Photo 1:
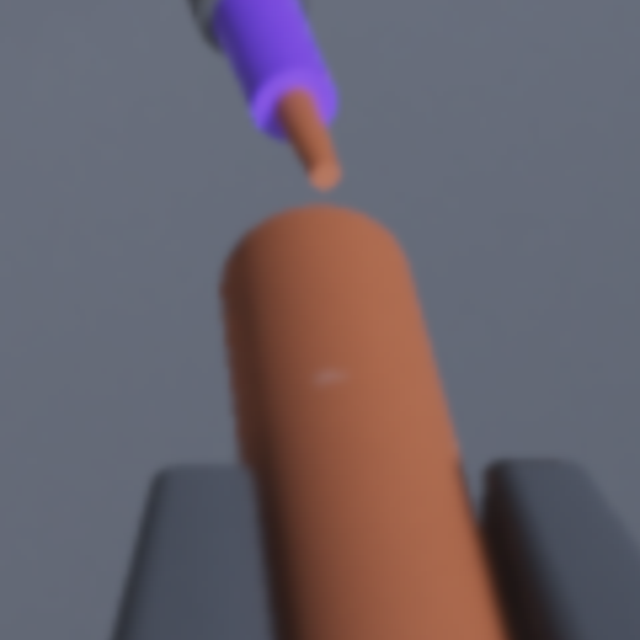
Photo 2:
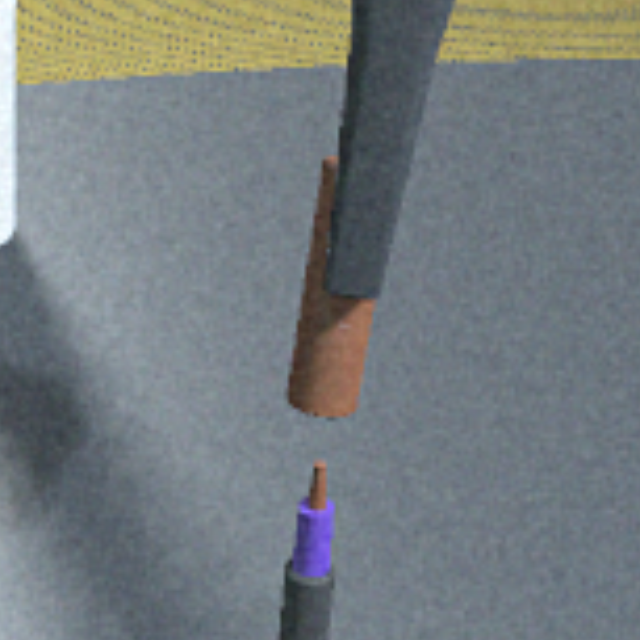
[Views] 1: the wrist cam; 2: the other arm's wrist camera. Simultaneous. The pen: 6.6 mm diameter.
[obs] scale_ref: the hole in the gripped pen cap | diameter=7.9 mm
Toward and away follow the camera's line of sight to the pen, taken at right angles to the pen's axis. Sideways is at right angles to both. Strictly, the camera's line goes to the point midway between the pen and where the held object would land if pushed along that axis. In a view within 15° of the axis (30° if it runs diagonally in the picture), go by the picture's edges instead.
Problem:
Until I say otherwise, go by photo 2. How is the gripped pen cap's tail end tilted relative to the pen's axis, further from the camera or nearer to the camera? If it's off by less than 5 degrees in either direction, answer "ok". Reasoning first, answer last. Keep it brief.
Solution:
If it were straight, the gripped pen cap would be seen about 58° from end-on
It's seen about 66° from end-on
Its tail end leans 66 - 58 = 8° further from the camera, so its leading end points nearer to the camera
Final answer: further
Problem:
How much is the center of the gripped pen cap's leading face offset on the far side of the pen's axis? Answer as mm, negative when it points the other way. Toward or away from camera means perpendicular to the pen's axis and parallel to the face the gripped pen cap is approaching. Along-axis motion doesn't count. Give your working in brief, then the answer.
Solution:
Photo 2: leading end at (321, 403), pen at (320, 464)
Photo 1: leading end at (314, 285), pen at (325, 176)
Let g be the gap along the axis, d the offset away from photo 2's camera, and s the offset to the right in photo 2
s ≈ -0.9 mm
In photo 2 it looks 10.1 mm out along the axis: 0.83 g + 0.56 d = 10.1
In photo 1 it looks -3.4 mm across the axis (right is positive): -0.92 d + 0.38 s = -3.4
Solving: g = 9.9 mm, d = 3.3 mm
Final answer: +3.3
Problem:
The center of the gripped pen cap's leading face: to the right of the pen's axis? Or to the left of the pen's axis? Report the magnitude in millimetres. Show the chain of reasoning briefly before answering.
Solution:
Leading end at (321, 403), pen at (320, 464)
Gap along the axis ≈ 10.0 mm
Pushed straight on, it lands at (316, 453)
Its miss has a component of 5.2 px to the left
Scale that way ≈ 5.94 px/mm
Offset = 5.2 / 5.94 = 0.9 mm
Final answer: left, 0.9 mm
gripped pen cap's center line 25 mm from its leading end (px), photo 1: (370, 578)
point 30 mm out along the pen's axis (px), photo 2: (335, 307)
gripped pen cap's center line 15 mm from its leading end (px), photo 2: (335, 319)
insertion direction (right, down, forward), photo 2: [-0.07, 0.76, 0.64]
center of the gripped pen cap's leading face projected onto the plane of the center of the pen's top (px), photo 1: (277, 191)
